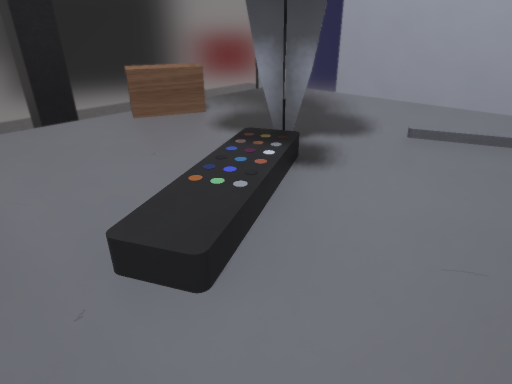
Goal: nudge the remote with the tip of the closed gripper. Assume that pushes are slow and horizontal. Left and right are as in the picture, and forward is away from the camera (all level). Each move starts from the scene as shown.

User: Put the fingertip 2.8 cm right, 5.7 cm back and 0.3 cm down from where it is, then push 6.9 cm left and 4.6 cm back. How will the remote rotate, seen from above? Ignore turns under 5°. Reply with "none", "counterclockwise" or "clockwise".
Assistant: counterclockwise

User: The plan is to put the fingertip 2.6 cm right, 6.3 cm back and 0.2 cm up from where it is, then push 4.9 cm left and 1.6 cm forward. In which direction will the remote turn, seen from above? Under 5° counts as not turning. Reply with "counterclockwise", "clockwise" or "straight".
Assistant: counterclockwise

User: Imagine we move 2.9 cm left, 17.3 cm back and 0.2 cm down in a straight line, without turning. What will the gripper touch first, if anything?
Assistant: The remote

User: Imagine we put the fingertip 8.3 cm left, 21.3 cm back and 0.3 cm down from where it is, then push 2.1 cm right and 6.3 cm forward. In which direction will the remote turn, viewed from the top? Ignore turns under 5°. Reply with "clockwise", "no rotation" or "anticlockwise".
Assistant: no rotation

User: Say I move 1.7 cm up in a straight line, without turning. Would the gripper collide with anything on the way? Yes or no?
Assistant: No

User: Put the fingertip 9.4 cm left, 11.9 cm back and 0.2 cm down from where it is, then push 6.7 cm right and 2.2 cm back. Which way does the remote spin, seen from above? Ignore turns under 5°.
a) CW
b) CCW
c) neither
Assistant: b

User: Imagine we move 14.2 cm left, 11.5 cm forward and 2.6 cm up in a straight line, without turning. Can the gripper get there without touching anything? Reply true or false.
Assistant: false

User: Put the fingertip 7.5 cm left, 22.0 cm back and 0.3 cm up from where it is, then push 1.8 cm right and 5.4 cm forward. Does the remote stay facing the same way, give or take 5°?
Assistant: Yes.

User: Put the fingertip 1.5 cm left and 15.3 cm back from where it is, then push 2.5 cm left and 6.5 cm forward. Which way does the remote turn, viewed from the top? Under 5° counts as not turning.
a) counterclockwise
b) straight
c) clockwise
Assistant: c

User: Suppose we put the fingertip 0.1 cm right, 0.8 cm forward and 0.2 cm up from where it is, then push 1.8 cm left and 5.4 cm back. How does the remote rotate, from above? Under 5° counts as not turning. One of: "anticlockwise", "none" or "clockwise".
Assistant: none

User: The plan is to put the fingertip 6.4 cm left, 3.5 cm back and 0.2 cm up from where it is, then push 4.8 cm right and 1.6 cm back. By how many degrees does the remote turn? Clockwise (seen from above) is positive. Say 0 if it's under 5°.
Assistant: 19

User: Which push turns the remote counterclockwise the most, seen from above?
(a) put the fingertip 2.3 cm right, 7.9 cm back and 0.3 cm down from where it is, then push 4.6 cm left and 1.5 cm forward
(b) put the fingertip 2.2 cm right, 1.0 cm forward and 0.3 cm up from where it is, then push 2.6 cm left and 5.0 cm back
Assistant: (a)

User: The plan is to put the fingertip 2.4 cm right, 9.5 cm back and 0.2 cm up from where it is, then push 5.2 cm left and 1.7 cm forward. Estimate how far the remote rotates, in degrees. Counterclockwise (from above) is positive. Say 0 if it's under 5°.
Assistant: 20
